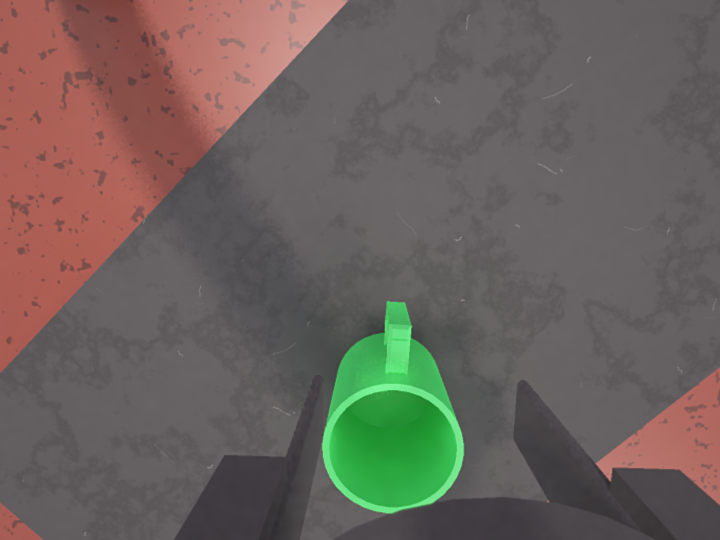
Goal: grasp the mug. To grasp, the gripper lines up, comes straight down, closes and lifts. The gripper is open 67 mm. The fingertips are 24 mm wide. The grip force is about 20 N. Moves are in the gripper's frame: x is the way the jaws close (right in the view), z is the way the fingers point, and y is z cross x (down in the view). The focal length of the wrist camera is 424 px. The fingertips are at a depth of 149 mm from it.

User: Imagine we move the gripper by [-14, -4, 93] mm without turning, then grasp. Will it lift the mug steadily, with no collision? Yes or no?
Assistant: Yes
